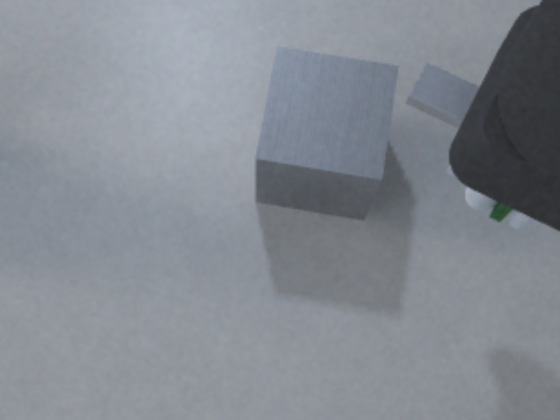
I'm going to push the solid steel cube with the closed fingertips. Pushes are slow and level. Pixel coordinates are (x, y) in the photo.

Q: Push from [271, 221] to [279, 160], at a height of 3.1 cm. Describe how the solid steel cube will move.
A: It slides, and turns clockwise by about 20° (seen from above).
